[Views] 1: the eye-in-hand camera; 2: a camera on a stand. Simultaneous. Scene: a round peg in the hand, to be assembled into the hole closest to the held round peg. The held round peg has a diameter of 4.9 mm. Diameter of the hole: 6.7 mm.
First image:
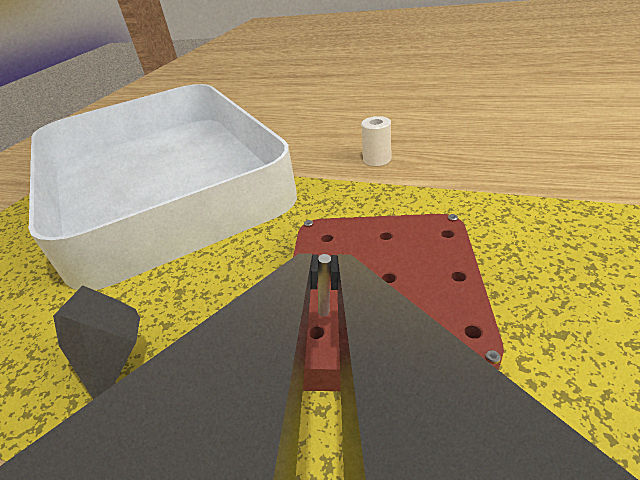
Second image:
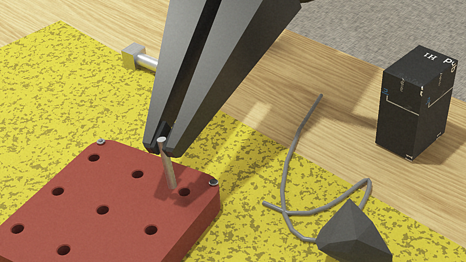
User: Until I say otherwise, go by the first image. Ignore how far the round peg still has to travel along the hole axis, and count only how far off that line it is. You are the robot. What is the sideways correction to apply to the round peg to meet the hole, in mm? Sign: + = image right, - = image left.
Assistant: -4.5 mm
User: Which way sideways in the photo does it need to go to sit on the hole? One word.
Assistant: left
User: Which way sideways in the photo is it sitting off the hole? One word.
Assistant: right
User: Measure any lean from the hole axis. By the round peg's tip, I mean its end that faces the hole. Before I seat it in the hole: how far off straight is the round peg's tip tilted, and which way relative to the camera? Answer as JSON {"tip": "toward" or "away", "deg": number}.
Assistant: {"tip": "away", "deg": 3.5}
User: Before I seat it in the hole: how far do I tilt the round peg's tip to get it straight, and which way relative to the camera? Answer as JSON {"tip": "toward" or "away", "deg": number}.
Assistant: {"tip": "toward", "deg": 3.5}
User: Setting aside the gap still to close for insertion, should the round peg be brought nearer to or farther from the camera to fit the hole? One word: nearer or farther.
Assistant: nearer
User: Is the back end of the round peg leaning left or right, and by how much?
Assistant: Right, 6.5°
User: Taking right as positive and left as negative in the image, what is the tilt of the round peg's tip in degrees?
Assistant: -6.5°
